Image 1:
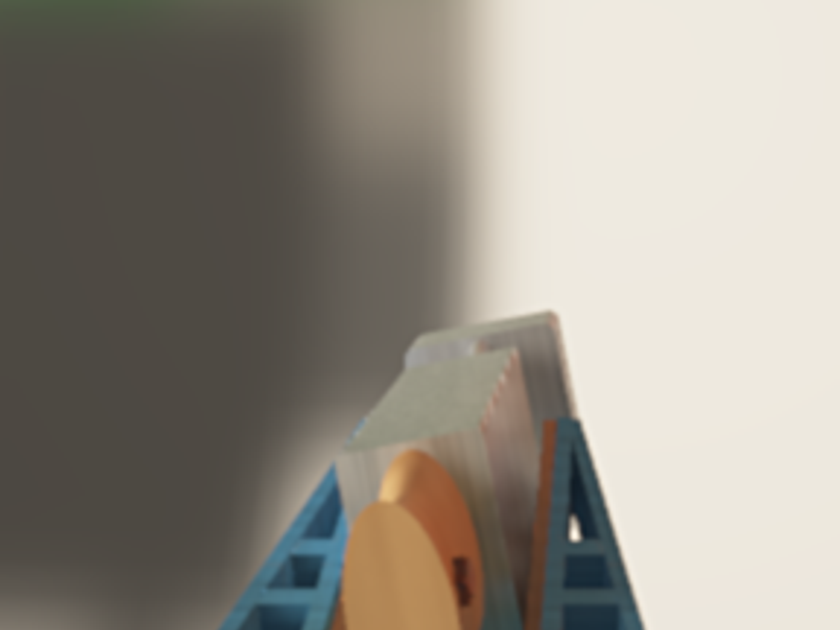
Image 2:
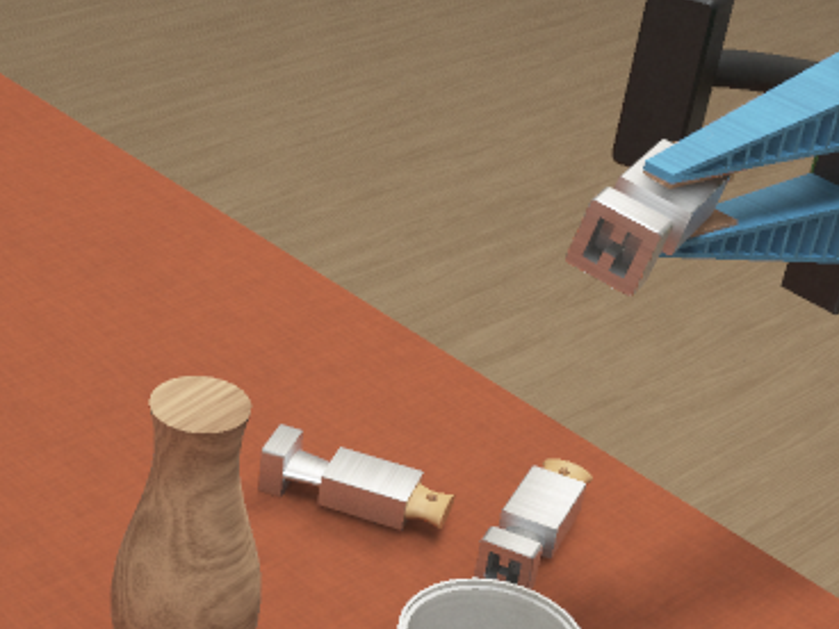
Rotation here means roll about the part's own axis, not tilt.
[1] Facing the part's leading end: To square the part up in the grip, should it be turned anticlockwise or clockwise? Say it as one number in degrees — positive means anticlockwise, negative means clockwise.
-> 11

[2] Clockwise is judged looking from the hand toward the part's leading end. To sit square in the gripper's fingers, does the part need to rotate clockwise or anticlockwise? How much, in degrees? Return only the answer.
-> 11° clockwise

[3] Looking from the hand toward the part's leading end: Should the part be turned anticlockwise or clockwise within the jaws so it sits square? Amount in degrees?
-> 11° clockwise

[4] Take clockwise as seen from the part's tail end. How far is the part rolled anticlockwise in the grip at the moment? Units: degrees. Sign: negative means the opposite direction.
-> 11
